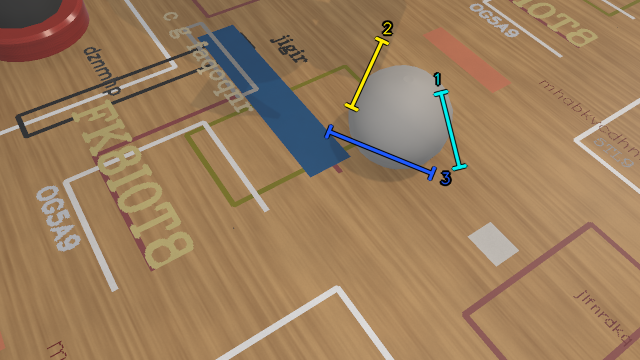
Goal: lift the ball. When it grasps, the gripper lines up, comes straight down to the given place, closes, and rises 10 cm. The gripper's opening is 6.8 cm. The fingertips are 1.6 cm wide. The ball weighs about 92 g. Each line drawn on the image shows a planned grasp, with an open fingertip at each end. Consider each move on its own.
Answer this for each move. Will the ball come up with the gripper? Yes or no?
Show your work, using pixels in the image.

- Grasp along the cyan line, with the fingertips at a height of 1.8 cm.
Open fingertips: (441, 93) and (459, 167)
Way in: clear.
The fingers overlap it by 3.0 cm from their tips.
They meet a corner or a slope.
That's too steep for friction to hold.
Answer: No

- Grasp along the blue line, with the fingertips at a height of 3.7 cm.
Open fingertips: (328, 131) and (432, 173)
Way in: clear.
The fingers overlap it by 1.4 cm from their tips.
They meet a corner or a slope.
That's too steep for friction to hold.
Answer: No
